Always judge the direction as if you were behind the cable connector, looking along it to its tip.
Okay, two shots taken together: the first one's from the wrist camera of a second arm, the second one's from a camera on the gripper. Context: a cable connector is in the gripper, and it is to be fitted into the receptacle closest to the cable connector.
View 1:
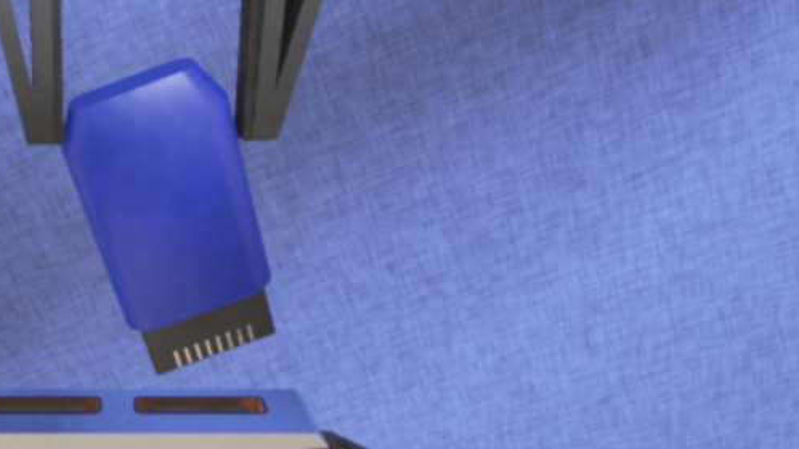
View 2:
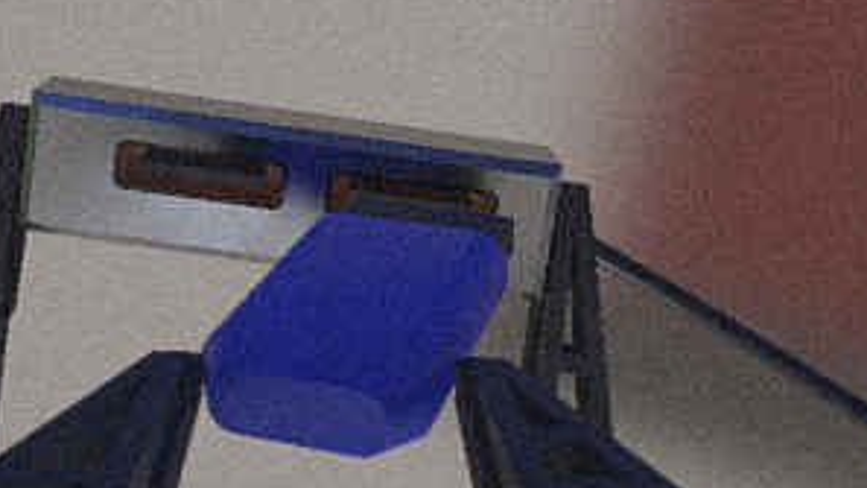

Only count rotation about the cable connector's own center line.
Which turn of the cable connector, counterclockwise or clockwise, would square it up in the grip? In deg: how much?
2° clockwise
